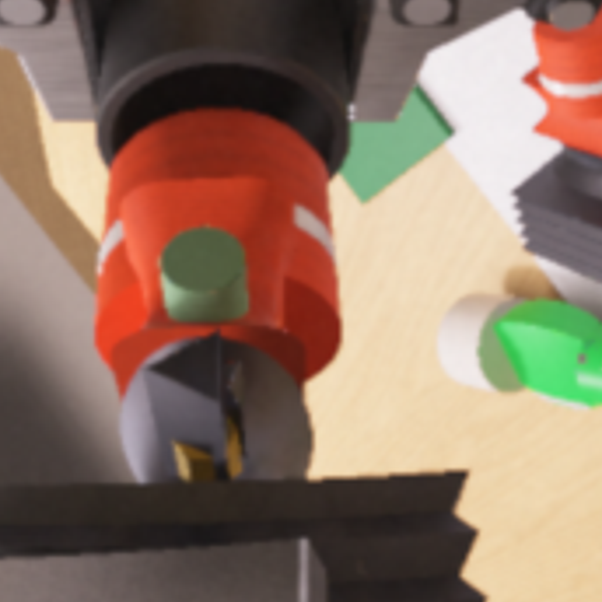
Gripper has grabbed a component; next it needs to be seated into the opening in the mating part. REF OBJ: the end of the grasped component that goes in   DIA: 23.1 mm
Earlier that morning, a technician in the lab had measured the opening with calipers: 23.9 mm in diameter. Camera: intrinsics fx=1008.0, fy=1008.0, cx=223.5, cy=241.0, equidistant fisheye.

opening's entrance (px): (222, 144)
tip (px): (217, 185)
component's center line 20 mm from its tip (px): (218, 346)
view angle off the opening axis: 48°
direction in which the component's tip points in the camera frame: [-0.01, -0.77, 0.63]
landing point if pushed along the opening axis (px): (218, 157)
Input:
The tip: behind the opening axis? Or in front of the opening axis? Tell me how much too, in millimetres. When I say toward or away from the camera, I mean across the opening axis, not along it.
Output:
behind, 2.0 mm
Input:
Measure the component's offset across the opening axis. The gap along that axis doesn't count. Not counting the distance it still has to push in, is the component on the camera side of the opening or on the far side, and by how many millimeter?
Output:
On the far side, 2.0 mm.
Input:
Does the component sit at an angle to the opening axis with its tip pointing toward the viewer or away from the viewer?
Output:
away
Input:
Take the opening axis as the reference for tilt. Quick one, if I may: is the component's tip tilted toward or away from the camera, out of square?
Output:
Away
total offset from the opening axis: 2.1 mm
